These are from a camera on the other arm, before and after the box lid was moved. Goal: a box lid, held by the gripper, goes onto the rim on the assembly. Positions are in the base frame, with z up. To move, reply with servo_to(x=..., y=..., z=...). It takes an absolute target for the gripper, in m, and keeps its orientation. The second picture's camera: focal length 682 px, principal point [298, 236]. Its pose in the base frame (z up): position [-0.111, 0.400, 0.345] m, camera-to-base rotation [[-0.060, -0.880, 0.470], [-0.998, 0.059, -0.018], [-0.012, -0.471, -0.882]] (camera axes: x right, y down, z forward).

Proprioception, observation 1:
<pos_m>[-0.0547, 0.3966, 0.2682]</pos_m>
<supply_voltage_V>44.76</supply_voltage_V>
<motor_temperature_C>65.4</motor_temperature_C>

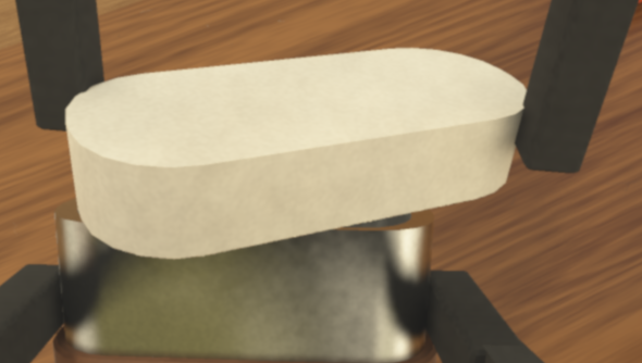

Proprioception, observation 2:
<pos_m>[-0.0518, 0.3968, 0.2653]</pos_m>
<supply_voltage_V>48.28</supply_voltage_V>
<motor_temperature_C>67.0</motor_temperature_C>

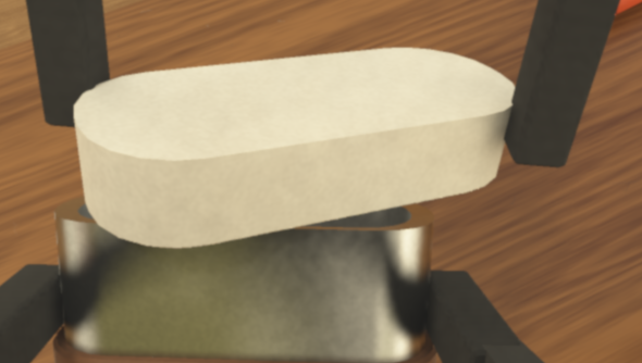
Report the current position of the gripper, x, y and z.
[-0.0518, 0.3968, 0.2653]

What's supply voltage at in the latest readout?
48.28 V

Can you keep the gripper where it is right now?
servo_to(x=-0.0518, y=0.3968, z=0.2653)

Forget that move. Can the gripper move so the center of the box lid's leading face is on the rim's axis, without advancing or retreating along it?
servo_to(x=-0.0509, y=0.4059, z=0.2653)
